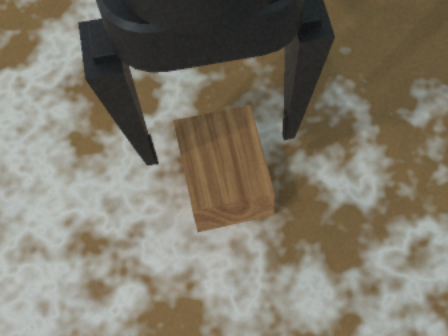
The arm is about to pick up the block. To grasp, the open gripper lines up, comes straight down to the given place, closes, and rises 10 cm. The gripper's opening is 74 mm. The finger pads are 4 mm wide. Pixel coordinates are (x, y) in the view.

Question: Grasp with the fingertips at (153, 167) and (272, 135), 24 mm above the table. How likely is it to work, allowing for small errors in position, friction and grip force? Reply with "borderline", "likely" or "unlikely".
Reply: likely
